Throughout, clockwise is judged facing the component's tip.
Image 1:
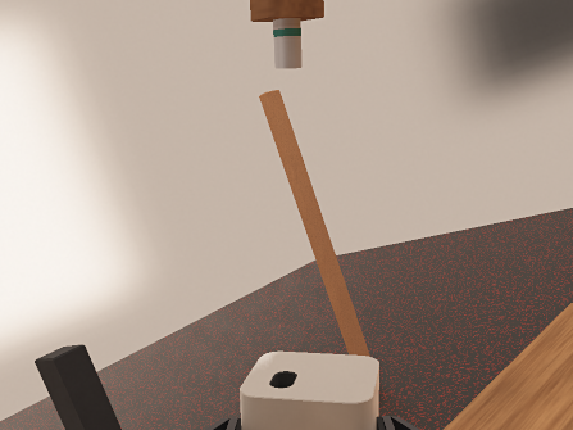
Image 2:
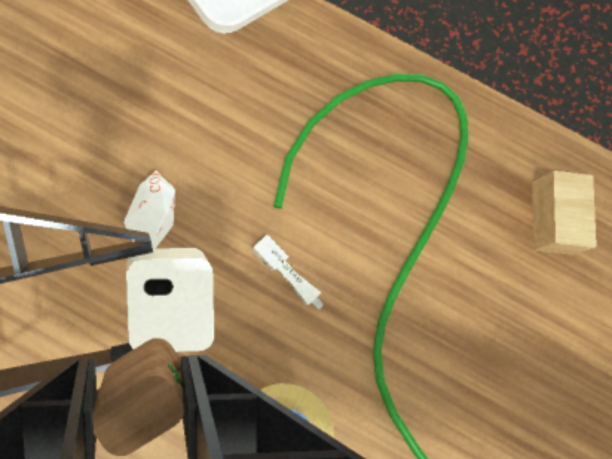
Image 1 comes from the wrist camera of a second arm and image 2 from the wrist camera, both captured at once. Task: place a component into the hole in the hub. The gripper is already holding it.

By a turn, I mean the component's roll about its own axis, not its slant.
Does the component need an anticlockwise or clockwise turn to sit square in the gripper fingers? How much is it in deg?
31° anticlockwise
